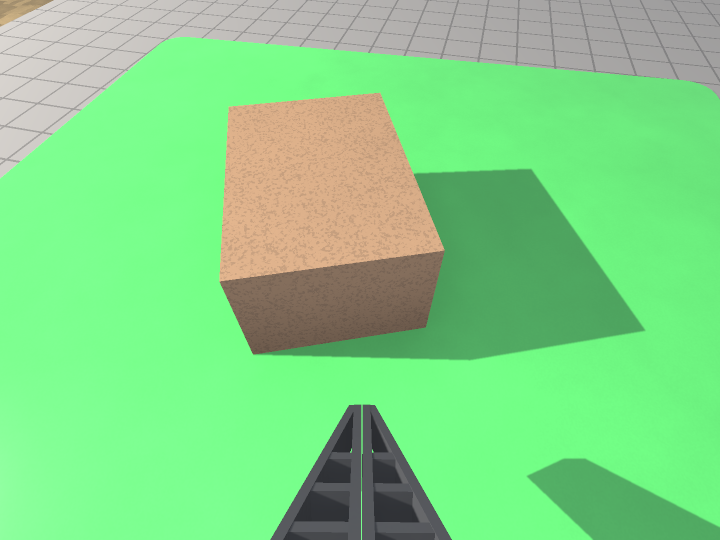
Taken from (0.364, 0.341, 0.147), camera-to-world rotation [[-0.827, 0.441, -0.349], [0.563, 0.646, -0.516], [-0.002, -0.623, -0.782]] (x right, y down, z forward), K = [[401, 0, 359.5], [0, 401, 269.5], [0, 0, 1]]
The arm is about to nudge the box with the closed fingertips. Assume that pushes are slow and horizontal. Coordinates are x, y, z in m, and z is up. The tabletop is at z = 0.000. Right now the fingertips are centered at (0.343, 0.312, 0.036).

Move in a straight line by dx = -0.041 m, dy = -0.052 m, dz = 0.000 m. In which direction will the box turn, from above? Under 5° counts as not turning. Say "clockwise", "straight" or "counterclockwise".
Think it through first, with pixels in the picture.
The push goes from (362, 420) to (374, 240).
In the picture, it goes mostly up.
The center of mass is at (322, 211). Projected to the push's height, it's at (320, 190).
The push's line passes right of the center of mass.
Pushing up, right of the center of mass, turns it counterclockwise.
Answer: counterclockwise
